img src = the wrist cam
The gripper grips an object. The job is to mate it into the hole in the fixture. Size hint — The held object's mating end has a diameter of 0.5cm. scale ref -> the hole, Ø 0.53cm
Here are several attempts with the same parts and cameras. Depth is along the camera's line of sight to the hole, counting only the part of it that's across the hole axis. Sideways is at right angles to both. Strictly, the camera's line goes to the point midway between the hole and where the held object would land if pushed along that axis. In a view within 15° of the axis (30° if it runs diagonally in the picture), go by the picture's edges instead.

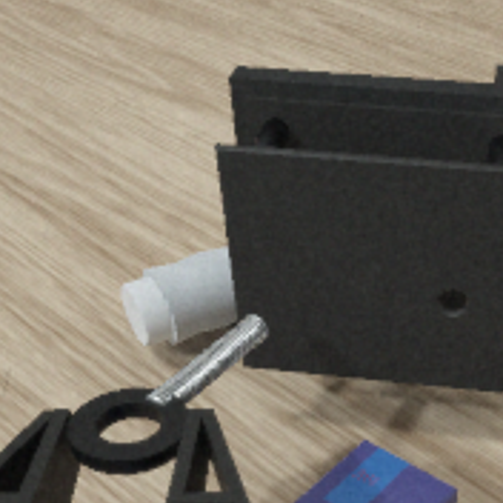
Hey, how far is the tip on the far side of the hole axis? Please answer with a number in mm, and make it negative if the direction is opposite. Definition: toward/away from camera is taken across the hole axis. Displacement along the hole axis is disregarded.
9

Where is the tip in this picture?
(257, 327)

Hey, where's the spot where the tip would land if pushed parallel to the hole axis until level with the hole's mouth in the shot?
(271, 293)

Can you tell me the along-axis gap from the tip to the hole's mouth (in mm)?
11

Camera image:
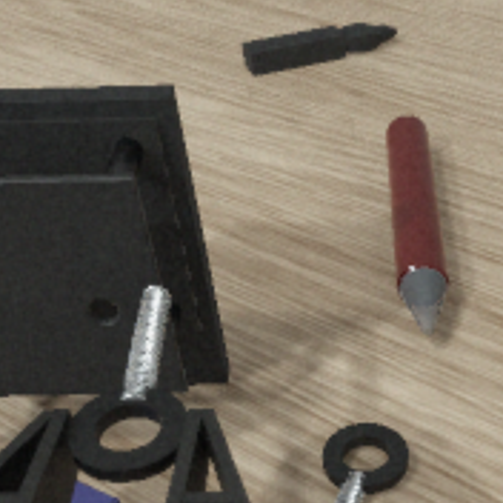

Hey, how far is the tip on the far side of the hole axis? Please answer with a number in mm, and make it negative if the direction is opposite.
-8

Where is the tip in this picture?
(156, 296)

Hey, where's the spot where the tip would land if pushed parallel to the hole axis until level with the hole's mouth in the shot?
(157, 293)

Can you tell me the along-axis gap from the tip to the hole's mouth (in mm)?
1

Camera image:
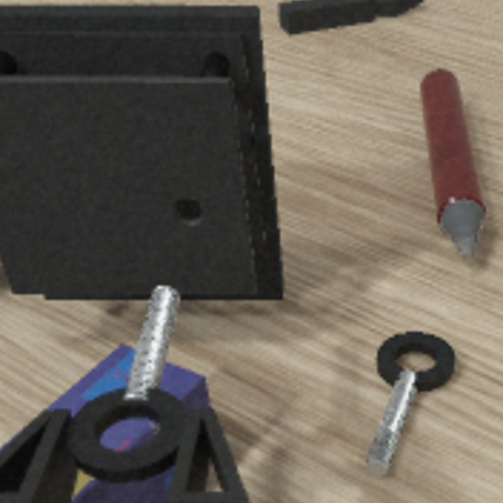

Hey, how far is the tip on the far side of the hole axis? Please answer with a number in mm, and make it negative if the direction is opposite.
0

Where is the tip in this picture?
(166, 296)

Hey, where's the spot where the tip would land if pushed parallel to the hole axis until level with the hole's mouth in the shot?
(188, 211)

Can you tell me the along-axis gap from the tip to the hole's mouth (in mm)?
28

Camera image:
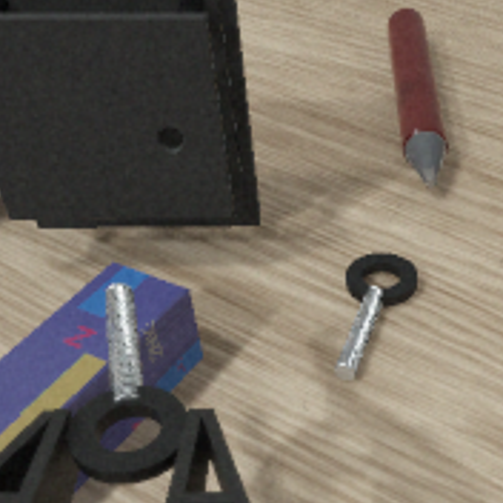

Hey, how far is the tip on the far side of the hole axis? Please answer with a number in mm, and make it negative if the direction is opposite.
-2

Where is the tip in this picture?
(119, 294)

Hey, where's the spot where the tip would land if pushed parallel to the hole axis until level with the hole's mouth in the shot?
(161, 129)

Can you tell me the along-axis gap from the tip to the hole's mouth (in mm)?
56

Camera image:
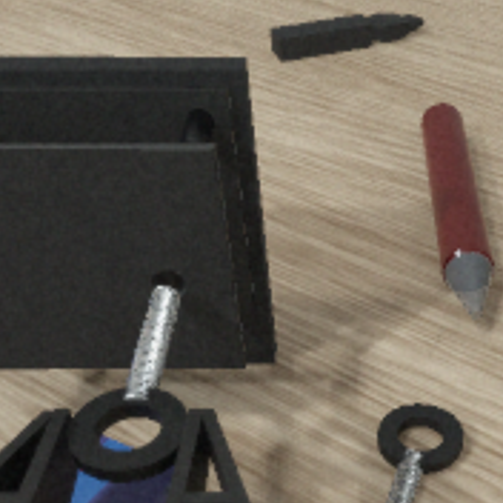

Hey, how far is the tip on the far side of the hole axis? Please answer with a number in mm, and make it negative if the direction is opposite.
0

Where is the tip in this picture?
(166, 296)

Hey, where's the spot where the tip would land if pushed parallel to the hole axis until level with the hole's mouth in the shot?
(169, 284)

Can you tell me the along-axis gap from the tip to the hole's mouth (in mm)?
4

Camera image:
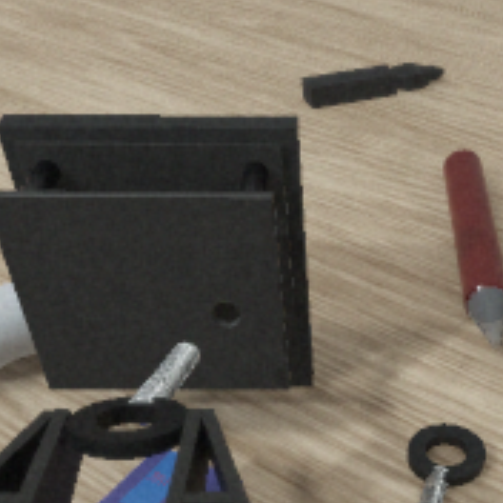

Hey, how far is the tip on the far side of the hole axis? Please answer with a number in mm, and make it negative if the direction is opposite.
-2

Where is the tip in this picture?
(187, 354)

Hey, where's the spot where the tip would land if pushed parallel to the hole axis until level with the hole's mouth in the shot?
(200, 301)

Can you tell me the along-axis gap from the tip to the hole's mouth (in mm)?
17

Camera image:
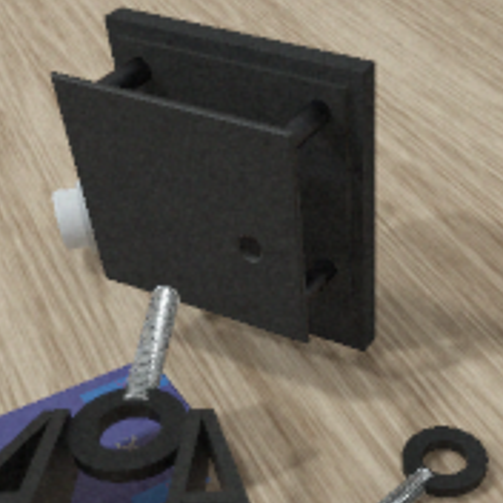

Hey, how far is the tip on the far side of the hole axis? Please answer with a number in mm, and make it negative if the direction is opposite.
-2

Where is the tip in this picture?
(166, 296)

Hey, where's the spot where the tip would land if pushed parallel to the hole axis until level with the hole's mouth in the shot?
(240, 228)

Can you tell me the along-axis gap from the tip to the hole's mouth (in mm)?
24

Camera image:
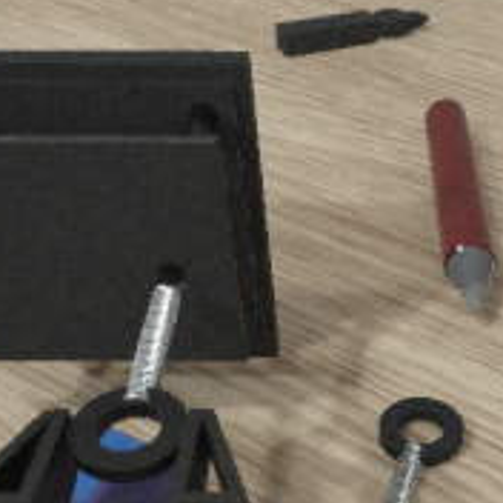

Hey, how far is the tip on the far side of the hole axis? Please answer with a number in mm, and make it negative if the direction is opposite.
0

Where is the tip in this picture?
(167, 295)

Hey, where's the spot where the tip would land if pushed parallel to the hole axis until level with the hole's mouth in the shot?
(172, 276)

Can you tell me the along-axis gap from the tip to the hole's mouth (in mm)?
6
